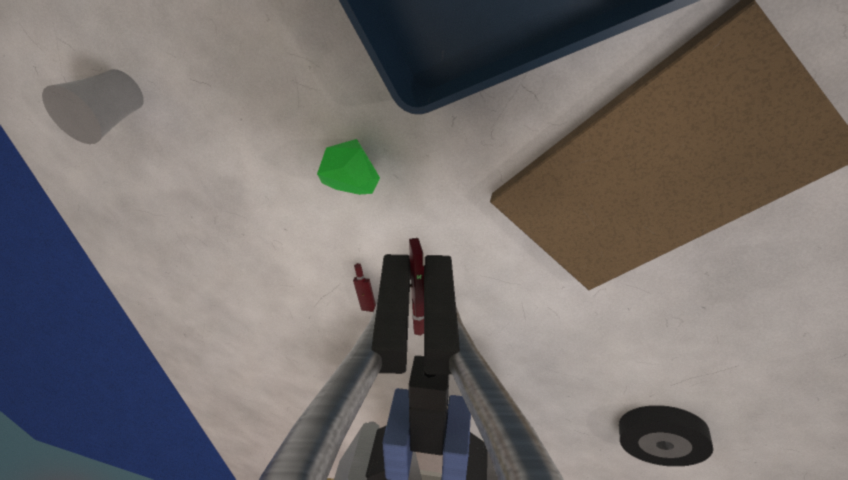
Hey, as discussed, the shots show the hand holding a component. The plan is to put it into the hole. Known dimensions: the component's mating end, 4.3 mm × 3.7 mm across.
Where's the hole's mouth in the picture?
(430, 372)

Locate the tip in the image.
(419, 331)

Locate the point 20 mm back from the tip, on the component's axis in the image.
(417, 283)

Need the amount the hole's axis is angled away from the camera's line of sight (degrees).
39

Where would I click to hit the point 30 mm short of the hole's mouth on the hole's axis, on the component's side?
(431, 309)

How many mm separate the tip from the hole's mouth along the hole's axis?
19.5 mm

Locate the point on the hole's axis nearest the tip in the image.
(430, 333)

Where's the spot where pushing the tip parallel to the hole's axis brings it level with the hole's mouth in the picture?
(419, 370)

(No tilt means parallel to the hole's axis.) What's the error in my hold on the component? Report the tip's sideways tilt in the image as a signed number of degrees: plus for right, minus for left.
2°

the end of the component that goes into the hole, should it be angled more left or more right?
left

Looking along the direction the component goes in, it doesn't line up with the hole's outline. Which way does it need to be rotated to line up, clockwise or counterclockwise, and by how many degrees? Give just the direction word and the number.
clockwise 18

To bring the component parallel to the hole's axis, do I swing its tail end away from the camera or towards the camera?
towards

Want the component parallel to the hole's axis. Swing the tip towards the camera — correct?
no
